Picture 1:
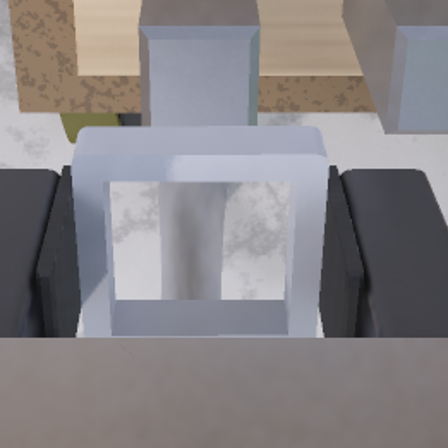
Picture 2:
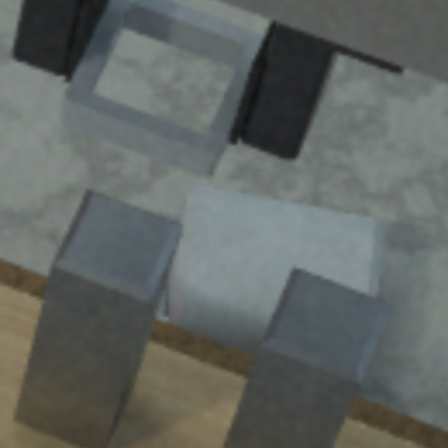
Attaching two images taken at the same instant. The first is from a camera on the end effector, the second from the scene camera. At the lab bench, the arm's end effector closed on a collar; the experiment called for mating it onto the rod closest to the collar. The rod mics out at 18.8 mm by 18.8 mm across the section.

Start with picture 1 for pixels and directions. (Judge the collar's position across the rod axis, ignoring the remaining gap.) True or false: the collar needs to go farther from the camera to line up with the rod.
True

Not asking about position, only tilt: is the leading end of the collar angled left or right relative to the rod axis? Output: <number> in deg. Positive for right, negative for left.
0.0
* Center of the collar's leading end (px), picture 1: (199, 228)
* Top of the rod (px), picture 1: (199, 86)
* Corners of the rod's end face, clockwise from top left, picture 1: (148, 39), (250, 39), (247, 130), (151, 130)
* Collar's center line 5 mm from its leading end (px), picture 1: (200, 252)
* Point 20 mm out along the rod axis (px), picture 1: (199, 146)
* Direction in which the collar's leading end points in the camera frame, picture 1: [0.00, -0.50, 0.87]
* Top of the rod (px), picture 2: (119, 240)
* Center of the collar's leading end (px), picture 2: (160, 93)
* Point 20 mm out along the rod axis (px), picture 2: (137, 175)
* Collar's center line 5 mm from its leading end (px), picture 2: (165, 74)
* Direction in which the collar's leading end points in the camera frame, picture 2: [-0.03, 0.52, 0.86]
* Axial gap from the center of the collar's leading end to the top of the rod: 42 mm
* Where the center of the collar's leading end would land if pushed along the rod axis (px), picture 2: (120, 236)
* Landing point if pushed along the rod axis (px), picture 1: (199, 80)
